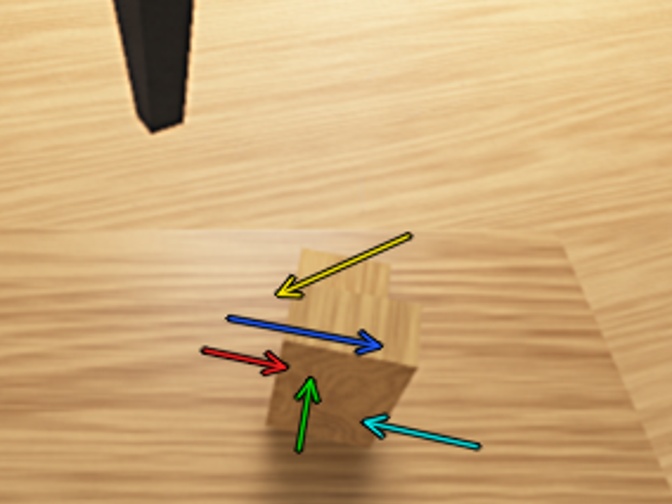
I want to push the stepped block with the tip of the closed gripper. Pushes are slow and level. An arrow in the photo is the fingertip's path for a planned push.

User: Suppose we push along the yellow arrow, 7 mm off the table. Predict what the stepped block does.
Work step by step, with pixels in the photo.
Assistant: The push goes from [408, 236] to [279, 294].
In the photo, it goes mostly left.
The center of mass is at [335, 355]. Projected to the push's height, it's at [327, 379].
The push's line passes above the center of mass.
Pushing left, above the center of mass, turns it counterclockwise.
Answer: It slides, and turns counterclockwise by about 30° (seen from above).
